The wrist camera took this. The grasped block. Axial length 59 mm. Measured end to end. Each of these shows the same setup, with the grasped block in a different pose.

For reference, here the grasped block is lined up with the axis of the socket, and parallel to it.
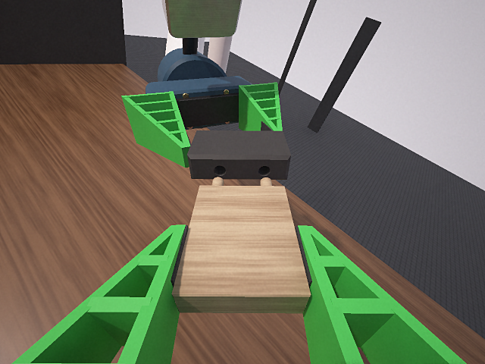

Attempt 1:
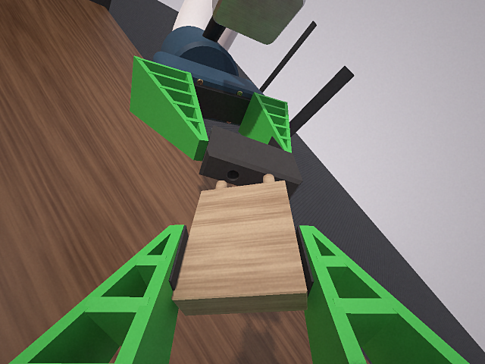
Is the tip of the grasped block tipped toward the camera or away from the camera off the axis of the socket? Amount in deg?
Away, 0.3°
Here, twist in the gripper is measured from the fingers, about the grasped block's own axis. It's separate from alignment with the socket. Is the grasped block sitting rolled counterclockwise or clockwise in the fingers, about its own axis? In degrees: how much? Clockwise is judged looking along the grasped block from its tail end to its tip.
Counterclockwise, 11.1°
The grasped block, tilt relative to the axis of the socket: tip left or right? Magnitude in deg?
Right, 2.3°
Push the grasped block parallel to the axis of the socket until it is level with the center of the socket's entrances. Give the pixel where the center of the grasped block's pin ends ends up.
(244, 175)

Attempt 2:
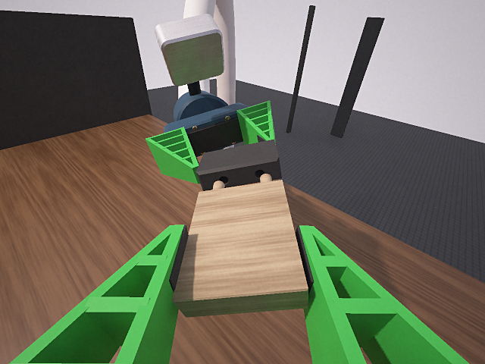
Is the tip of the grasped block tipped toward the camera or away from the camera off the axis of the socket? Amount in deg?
Toward, 5.6°
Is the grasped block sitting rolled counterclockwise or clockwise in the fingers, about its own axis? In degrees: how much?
Counterclockwise, 11.0°
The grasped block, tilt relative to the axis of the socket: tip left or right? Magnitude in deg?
Left, 1.5°
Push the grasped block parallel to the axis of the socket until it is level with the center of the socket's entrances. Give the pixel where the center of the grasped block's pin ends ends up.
(243, 157)

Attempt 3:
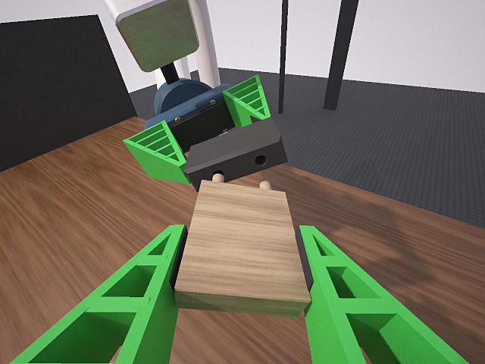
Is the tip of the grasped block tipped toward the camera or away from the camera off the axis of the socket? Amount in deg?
Toward, 2.5°
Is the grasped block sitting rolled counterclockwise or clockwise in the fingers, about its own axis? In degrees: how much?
Clockwise, 10.3°
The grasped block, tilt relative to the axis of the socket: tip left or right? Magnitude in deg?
Right, 3.8°
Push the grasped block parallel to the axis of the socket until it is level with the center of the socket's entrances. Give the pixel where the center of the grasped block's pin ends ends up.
(241, 171)

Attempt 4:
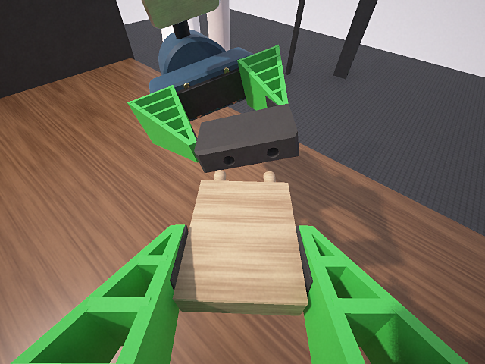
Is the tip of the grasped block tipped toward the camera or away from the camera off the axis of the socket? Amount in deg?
Away, 0.8°
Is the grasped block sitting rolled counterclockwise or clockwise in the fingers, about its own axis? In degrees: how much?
0.0°
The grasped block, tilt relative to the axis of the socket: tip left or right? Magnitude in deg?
Right, 2.1°
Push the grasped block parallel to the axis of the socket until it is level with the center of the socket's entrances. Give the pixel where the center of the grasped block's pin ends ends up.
(244, 157)

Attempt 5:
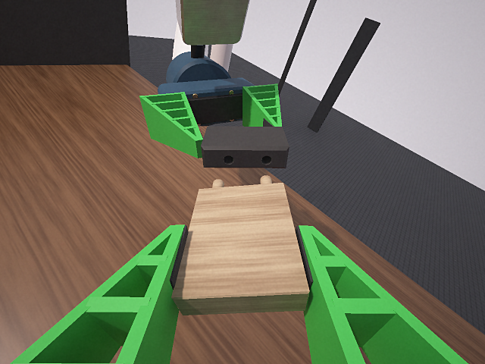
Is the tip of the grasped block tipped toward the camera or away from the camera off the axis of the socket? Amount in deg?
0.0°
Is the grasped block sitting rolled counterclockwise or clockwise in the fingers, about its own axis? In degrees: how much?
Counterclockwise, 6.0°
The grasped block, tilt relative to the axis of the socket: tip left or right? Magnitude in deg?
0.0°
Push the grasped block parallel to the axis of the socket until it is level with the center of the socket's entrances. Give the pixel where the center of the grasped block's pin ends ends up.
(242, 152)

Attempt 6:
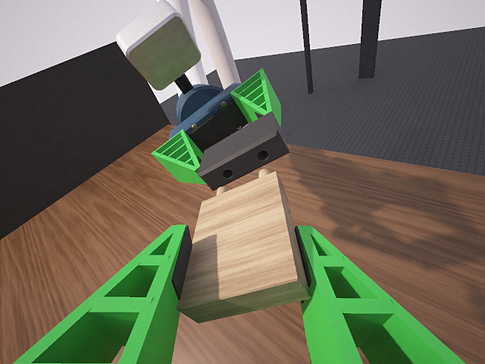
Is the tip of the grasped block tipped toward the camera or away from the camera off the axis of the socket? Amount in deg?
0.0°
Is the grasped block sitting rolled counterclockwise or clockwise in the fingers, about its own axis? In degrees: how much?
Counterclockwise, 28.3°
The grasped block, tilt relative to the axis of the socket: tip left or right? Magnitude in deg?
0.0°
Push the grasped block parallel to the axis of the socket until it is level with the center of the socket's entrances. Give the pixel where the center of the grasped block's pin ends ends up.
(243, 162)

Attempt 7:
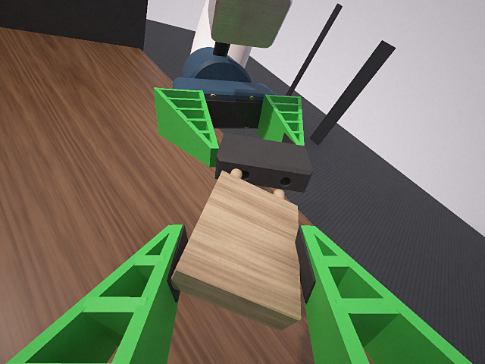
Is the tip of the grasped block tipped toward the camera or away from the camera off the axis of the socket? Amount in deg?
Away, 1.1°
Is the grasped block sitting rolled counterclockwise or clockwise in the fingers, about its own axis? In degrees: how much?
Clockwise, 23.4°
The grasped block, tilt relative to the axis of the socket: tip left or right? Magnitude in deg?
Right, 6.4°
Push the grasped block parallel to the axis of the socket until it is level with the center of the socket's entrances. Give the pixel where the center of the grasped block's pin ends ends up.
(258, 168)
